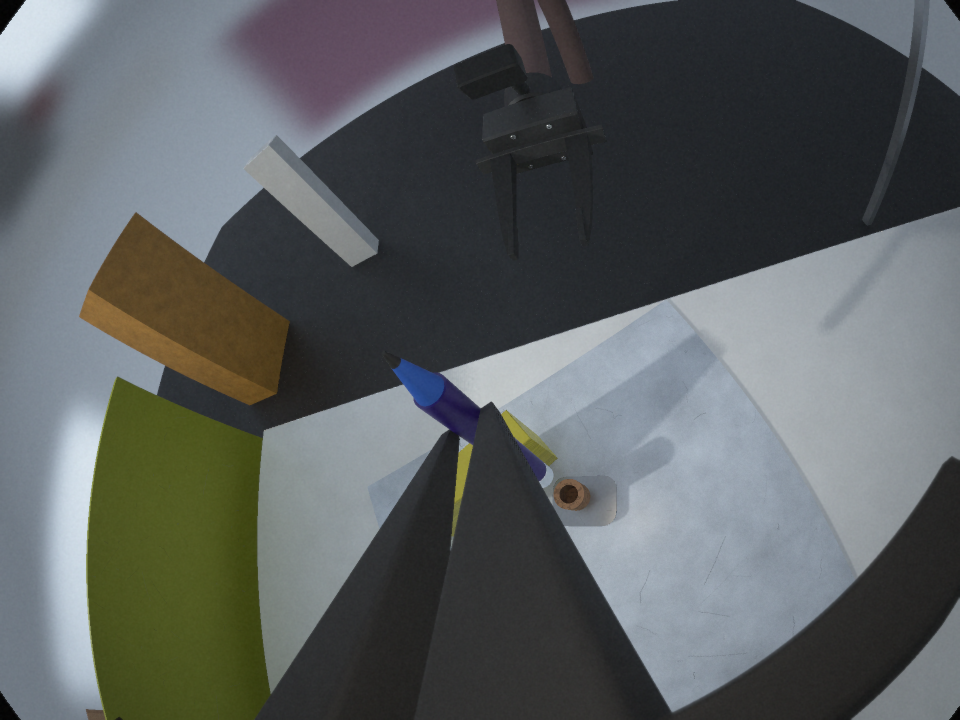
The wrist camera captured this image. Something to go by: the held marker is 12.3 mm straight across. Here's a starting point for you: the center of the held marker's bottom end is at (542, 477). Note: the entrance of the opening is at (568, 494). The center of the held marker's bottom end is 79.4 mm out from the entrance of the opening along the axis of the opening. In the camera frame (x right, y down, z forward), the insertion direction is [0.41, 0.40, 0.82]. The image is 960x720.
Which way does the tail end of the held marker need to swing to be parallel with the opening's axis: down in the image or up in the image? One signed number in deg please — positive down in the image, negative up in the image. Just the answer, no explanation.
8.0
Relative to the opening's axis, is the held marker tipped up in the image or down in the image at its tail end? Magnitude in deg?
Up, 8.0 degrees
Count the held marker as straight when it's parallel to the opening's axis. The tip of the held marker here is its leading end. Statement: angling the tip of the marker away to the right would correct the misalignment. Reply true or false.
false
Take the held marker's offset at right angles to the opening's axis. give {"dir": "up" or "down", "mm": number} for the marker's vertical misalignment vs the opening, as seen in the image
{"dir": "up", "mm": 2.8}
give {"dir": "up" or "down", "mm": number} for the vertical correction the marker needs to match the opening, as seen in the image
{"dir": "down", "mm": 2.8}
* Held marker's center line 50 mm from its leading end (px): (500, 445)
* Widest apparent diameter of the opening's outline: 19 px
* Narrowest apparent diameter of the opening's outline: 18 px
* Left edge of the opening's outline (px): (559, 494)
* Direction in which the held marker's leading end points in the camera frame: [0.47, 0.51, 0.72]
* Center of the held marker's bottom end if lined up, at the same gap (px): (538, 482)
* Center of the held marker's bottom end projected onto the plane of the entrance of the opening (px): (571, 490)
